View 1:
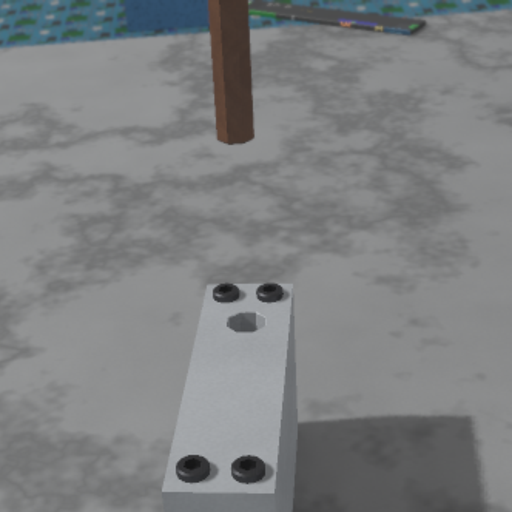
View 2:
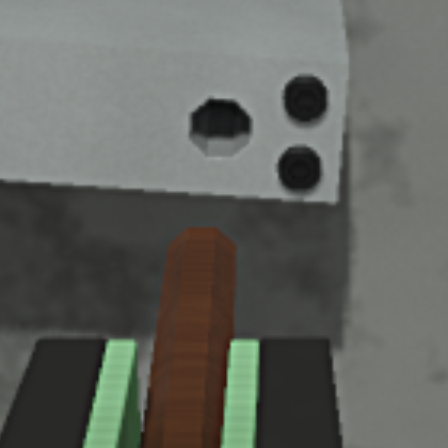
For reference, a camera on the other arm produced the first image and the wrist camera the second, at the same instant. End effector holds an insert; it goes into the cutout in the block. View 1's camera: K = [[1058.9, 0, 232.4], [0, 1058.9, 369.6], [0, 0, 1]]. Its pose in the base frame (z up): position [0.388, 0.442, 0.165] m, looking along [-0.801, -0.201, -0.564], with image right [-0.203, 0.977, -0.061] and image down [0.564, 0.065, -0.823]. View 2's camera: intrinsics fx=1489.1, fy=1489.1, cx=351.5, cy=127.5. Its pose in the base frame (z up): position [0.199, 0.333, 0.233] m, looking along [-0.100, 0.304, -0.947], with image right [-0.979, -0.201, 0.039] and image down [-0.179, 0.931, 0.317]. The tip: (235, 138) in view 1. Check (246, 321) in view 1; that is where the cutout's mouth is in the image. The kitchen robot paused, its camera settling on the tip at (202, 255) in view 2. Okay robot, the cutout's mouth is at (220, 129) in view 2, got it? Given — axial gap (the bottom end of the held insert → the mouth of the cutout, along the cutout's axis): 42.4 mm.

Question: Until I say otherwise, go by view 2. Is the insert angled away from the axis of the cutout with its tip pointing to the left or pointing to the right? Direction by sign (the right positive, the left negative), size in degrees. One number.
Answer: -1
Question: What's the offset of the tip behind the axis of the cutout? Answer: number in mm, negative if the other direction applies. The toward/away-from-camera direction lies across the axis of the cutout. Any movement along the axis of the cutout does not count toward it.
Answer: 0
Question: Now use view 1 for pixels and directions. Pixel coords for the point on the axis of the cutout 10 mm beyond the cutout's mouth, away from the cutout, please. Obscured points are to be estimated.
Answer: (243, 282)
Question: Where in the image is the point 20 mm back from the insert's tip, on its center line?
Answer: (230, 36)
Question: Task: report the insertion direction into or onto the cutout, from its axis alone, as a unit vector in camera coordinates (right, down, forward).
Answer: [0.06, 0.82, 0.56]
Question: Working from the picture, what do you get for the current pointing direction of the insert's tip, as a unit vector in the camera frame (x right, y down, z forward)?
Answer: [0.05, 0.84, 0.55]
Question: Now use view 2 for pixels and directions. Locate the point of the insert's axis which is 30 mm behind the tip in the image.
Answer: (190, 392)
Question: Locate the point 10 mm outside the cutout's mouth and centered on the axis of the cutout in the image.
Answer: (216, 154)
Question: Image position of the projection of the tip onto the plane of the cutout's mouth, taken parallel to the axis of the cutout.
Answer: (220, 130)
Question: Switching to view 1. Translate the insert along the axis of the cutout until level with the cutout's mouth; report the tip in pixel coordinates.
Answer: (247, 321)
